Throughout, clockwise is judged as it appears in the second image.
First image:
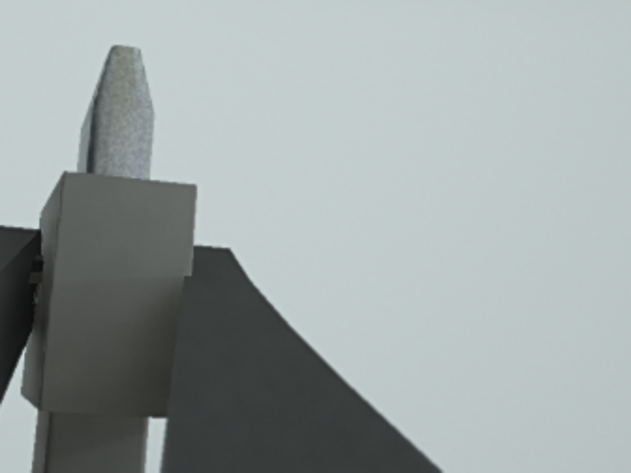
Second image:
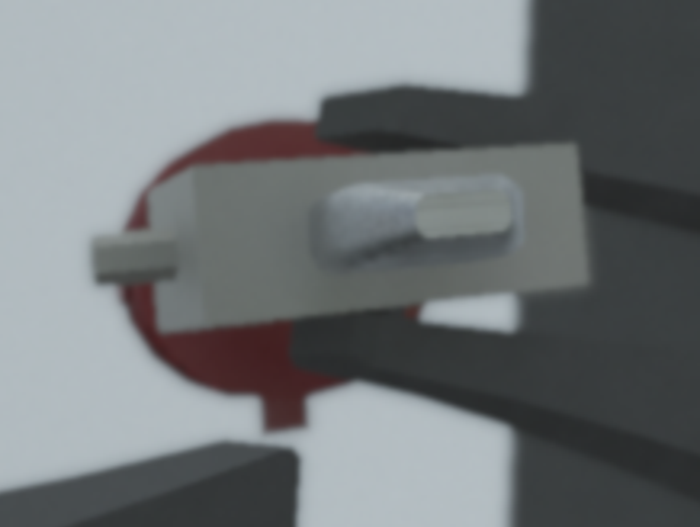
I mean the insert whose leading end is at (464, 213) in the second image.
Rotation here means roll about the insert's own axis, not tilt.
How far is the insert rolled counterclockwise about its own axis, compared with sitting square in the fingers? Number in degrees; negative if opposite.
11.4

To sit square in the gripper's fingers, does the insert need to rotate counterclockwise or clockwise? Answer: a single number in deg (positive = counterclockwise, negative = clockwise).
-11.4
